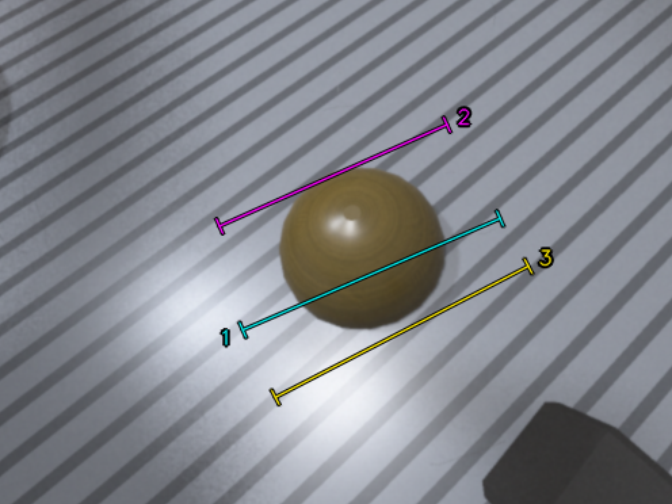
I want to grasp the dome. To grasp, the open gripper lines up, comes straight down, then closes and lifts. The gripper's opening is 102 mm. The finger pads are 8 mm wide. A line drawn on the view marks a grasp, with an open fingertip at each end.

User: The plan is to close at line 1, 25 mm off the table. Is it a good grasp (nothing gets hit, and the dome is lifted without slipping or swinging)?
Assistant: No
